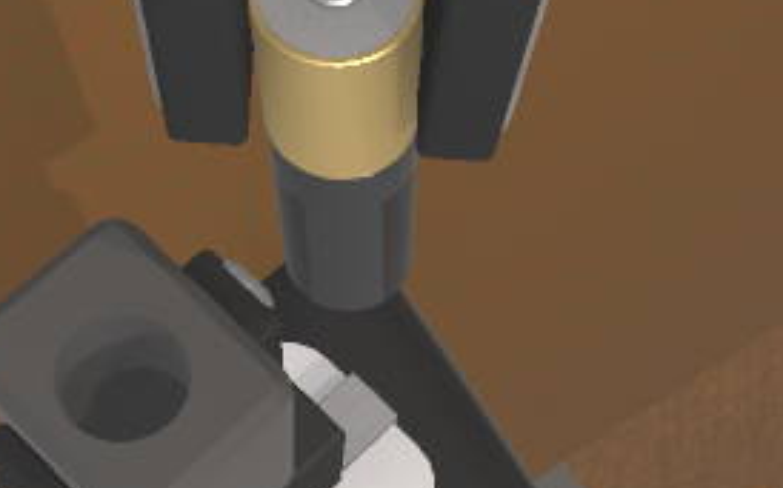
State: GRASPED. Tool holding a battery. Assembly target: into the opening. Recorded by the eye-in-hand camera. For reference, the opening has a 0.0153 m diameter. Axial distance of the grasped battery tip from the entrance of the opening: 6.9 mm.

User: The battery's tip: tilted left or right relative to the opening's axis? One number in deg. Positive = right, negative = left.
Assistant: 3
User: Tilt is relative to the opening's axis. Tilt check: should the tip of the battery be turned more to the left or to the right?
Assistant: left
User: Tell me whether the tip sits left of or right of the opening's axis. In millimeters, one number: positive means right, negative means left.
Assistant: 26.6
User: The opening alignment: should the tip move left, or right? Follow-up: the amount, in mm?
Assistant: 26.6 mm left
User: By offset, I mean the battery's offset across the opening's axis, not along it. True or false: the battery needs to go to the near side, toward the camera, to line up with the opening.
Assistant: True
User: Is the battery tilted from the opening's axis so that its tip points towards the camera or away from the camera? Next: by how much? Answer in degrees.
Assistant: 2 degrees towards
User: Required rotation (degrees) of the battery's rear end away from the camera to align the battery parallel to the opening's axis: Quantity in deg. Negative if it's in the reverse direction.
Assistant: -2
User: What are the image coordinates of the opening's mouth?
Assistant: (122, 377)
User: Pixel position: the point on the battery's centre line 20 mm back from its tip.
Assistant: (344, 167)
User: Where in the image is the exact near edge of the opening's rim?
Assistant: (128, 441)
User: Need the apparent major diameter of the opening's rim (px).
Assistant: 139
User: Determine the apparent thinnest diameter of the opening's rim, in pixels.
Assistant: 127
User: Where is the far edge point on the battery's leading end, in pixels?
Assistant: (340, 196)
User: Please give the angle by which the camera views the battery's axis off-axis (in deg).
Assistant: 25
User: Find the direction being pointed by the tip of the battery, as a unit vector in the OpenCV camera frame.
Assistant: [-0.05, 0.32, 0.95]
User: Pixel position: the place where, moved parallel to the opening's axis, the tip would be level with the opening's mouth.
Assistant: (346, 277)
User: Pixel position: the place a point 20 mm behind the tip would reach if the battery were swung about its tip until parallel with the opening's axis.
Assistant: (355, 174)
